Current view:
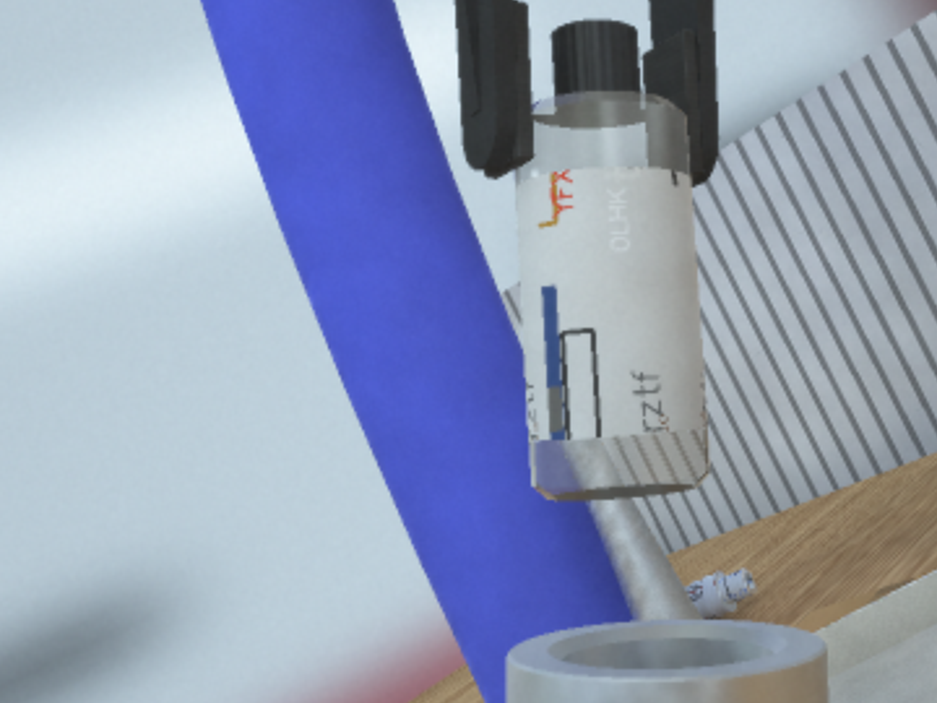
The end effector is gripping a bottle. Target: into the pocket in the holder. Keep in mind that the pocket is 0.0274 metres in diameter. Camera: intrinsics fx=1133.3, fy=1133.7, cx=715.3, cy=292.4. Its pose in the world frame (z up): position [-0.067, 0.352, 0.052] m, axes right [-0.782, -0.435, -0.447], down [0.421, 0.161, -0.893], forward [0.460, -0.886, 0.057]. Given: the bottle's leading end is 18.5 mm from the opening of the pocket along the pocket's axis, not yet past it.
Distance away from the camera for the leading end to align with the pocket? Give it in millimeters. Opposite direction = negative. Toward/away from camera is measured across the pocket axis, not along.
-19.7

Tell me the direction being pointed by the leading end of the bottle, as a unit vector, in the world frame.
[0.32, 0.21, -0.92]

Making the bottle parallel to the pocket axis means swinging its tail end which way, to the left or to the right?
right

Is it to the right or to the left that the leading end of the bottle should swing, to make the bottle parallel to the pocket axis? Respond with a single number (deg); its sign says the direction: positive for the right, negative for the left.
-3

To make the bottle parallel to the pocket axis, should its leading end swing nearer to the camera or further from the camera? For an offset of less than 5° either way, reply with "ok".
ok

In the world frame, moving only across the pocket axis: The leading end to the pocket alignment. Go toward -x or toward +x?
-x

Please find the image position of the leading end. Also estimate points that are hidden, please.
[622, 492]

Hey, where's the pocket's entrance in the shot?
[667, 644]

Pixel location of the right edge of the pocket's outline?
[774, 640]

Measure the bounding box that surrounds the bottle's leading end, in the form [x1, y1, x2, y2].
[546, 484, 698, 500]

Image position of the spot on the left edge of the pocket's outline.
[560, 648]

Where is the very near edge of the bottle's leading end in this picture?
[621, 498]

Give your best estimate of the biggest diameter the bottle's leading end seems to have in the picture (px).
152 px

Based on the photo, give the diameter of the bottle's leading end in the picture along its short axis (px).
12 px

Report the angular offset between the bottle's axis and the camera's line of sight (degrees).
85°

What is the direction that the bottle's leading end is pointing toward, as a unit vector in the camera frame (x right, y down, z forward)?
[0.07, 0.99, -0.09]

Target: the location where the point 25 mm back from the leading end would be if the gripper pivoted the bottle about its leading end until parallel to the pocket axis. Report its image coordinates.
[620, 322]

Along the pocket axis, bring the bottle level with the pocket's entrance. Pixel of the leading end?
[624, 621]
